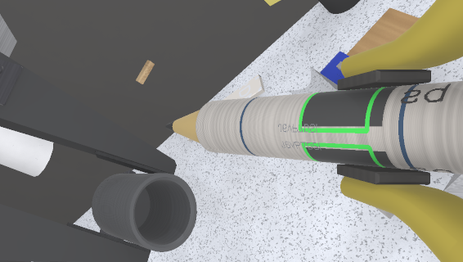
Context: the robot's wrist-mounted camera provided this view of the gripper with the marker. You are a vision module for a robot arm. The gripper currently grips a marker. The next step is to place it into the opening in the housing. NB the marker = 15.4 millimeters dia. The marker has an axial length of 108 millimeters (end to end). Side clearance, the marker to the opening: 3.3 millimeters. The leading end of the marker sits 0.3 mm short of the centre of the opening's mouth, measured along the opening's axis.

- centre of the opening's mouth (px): (164, 212)
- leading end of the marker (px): (167, 126)
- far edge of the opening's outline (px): (191, 209)
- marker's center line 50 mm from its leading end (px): (284, 126)
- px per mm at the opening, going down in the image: 3.0
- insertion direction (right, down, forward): [-0.49, 0.11, 0.87]
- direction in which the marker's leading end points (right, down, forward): [-0.57, -0.01, 0.82]
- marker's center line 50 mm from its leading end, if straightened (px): (270, 103)
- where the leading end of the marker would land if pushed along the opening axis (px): (166, 126)
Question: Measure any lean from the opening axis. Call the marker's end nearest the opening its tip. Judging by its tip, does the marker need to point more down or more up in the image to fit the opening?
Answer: down
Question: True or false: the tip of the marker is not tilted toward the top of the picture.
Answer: False
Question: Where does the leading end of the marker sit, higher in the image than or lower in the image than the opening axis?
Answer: higher
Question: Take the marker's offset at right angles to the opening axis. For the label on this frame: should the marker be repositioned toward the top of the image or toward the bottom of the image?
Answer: Bottom
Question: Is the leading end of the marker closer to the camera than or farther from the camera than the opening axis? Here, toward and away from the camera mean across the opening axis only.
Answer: farther
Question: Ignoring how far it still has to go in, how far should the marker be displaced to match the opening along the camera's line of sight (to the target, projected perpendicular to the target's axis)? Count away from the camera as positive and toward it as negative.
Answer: -2 mm
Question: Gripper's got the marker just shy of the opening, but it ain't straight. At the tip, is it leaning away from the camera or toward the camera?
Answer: Toward
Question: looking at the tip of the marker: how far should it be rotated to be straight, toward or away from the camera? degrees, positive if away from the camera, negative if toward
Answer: +5°
